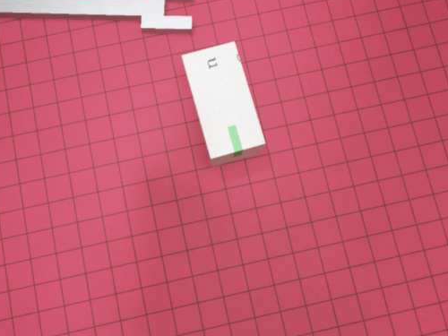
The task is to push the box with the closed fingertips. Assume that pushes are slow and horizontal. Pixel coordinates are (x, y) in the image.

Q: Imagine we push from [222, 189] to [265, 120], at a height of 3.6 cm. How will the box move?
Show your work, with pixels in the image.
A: In the image, it goes mostly up.
The center of mass is at [222, 107]. Projected to the push's height, it's at [222, 102].
The push's line passes right of the center of mass.
Pushing up, right of the center of mass, turns it counterclockwise.
Answer: It slides, and turns counterclockwise by about 30° (seen from above).
